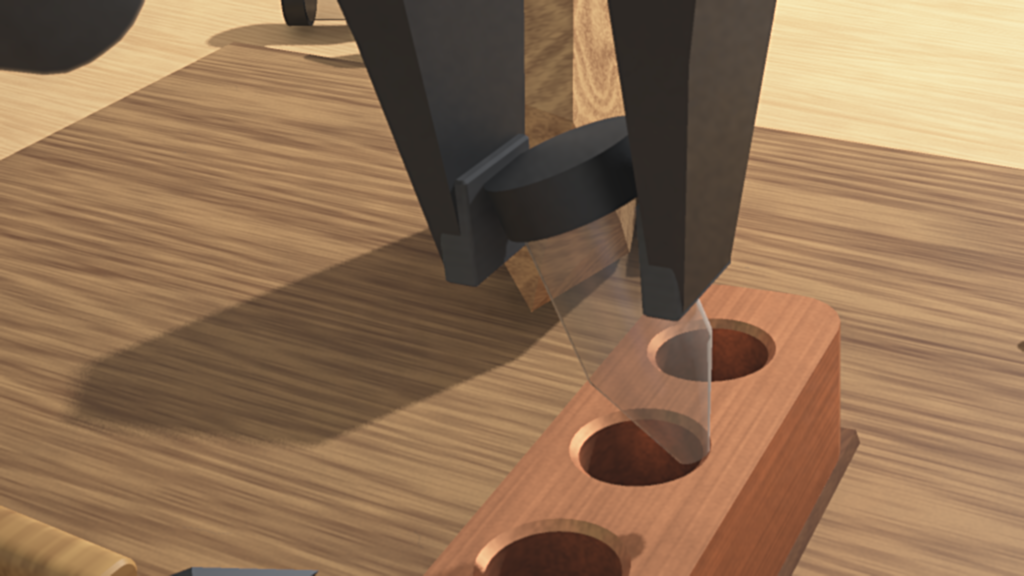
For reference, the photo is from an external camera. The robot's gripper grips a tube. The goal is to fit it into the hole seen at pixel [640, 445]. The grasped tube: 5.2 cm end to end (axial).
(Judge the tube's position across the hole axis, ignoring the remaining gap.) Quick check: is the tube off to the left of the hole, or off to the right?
It's off to the right.

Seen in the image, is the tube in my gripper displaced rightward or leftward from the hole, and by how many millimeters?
Rightward, 9 mm

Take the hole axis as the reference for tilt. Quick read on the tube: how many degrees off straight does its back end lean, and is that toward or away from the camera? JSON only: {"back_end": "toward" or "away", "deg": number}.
{"back_end": "away", "deg": 8}

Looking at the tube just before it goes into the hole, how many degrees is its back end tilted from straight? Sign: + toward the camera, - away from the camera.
-8°

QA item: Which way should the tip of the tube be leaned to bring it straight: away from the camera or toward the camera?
The tip should be leaned 8° away from the camera.

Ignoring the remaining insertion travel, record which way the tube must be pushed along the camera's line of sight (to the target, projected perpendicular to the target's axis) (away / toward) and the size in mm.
Away, 18 mm

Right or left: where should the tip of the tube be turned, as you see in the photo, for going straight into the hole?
left

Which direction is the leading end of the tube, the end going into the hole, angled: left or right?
right
